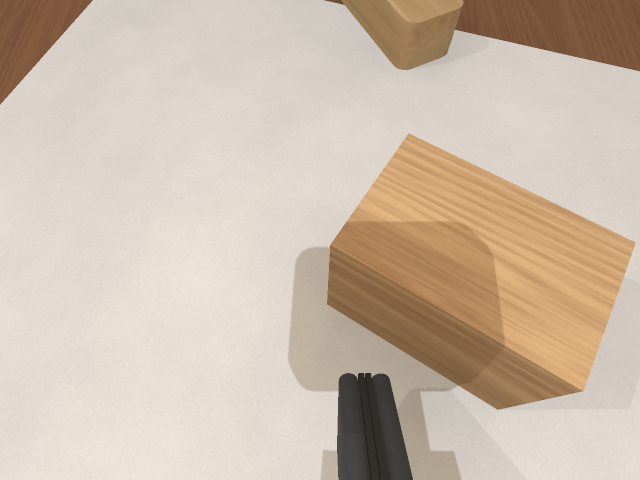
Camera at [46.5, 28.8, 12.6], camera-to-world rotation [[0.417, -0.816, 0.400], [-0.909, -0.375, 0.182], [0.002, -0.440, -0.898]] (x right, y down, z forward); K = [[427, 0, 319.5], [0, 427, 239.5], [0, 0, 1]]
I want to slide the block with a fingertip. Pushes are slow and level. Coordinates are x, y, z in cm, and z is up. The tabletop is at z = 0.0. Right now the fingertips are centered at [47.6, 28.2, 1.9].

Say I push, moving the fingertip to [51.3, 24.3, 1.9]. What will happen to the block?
It slides, and turns counterclockwise by about 35° (seen from above).

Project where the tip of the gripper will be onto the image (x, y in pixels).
[562, 338]

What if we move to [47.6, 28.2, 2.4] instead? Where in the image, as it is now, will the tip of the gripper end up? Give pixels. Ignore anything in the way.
[364, 412]
